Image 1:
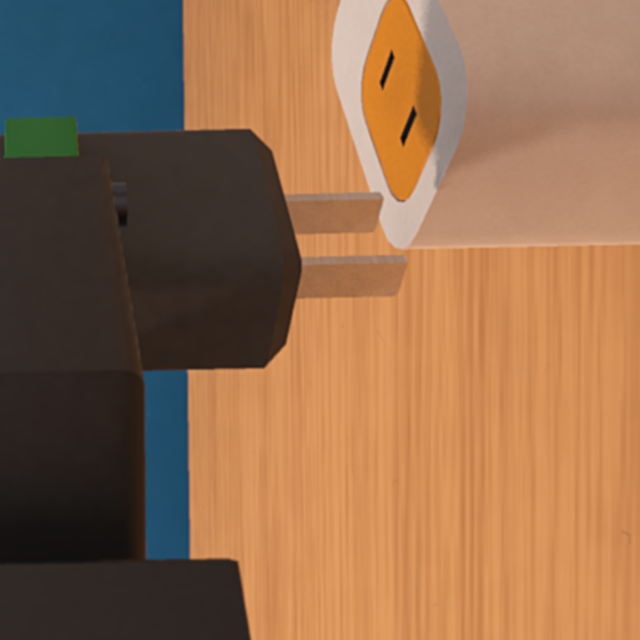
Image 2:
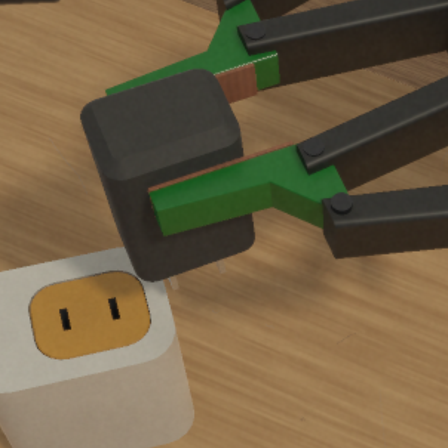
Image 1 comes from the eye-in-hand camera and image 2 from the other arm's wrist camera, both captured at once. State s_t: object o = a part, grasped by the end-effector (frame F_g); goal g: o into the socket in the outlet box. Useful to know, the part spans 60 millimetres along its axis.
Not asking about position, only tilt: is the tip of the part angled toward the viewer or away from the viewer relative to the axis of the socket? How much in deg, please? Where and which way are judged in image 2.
2.5° away
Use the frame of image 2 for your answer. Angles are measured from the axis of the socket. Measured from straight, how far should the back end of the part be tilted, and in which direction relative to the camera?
2.5°, away from the camera
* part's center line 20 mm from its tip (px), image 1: [244, 246]
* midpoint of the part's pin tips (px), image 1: [390, 243]
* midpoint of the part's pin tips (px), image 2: [195, 272]
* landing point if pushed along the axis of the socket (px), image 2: [199, 291]
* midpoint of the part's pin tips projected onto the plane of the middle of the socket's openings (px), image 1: [451, 241]
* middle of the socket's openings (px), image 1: [397, 97]
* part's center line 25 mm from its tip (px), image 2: [181, 214]
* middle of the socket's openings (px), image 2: [89, 314]
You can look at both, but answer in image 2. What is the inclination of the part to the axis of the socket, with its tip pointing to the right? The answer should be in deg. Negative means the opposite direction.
+2.0
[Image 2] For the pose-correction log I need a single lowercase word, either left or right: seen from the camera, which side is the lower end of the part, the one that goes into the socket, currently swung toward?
right
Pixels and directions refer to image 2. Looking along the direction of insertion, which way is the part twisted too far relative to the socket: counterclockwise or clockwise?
counterclockwise
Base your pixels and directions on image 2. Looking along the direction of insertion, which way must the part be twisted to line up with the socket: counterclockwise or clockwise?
clockwise
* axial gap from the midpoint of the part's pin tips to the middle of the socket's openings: 8.4 mm
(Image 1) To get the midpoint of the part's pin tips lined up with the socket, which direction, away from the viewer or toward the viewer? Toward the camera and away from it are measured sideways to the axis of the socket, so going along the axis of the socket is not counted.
away
